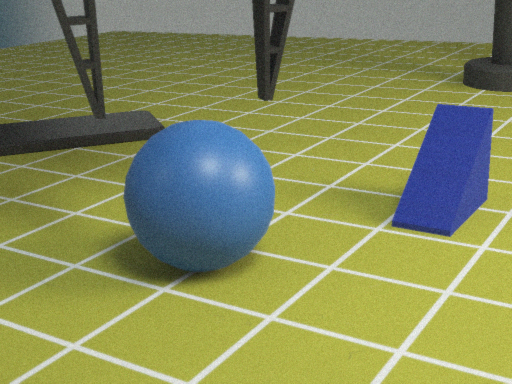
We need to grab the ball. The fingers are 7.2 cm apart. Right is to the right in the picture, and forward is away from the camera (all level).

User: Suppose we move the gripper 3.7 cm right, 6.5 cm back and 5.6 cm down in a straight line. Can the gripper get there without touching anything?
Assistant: No.
